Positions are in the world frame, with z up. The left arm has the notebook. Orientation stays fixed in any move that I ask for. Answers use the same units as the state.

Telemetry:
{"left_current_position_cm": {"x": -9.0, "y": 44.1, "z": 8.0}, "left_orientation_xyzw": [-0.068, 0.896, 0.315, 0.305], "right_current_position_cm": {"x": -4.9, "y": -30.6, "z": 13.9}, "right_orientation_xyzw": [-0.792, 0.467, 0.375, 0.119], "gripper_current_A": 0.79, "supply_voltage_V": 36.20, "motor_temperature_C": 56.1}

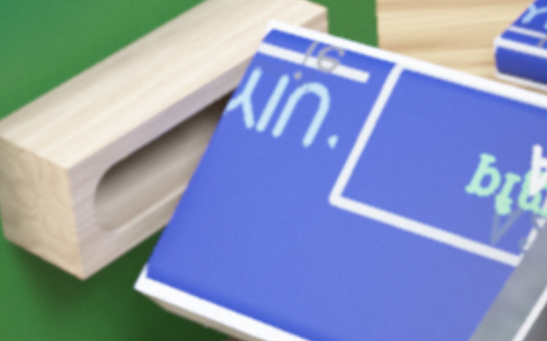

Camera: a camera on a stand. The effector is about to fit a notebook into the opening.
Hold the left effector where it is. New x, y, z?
{"x": -9.0, "y": 44.1, "z": 8.0}
